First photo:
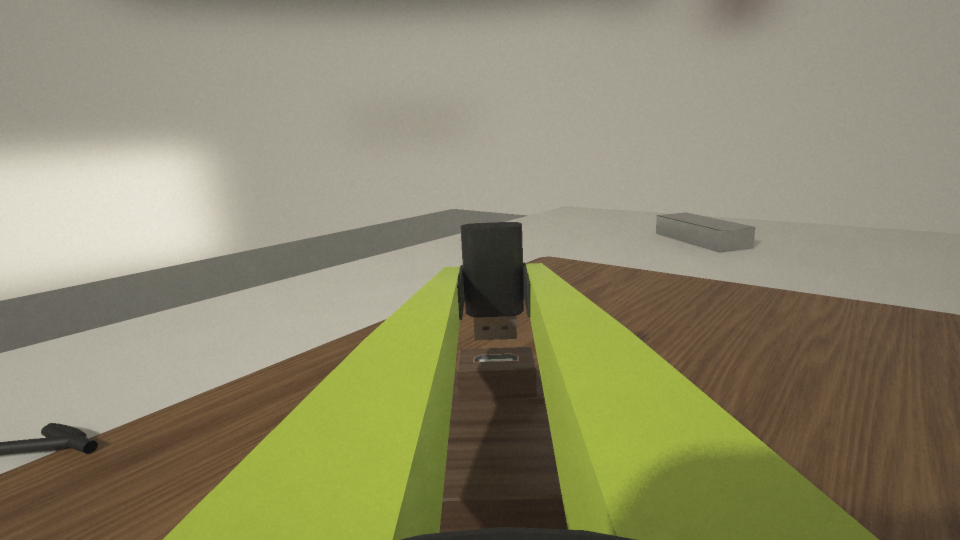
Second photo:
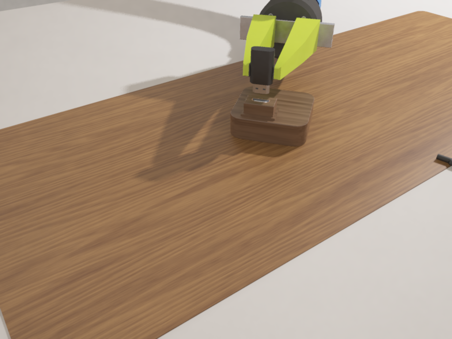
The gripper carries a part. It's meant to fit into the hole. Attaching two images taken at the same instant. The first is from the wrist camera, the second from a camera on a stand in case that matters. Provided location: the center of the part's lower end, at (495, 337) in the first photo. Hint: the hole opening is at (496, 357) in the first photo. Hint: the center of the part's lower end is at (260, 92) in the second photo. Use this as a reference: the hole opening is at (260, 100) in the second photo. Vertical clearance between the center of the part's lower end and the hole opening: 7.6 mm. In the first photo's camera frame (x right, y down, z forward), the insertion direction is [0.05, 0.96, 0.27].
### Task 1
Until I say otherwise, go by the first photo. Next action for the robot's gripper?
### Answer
It's lined up and straight, so slide it straight in.
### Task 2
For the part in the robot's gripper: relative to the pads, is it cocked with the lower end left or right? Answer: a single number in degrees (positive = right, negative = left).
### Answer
0.0
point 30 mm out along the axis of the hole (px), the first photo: (492, 273)
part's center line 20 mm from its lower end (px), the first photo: (493, 280)
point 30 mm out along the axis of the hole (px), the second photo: (262, 67)
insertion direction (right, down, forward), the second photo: [0.00, 0.81, 0.59]
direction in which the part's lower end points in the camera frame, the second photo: [0.00, 0.81, 0.59]
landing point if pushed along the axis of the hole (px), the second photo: (260, 100)
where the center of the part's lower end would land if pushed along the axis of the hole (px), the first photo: (496, 357)
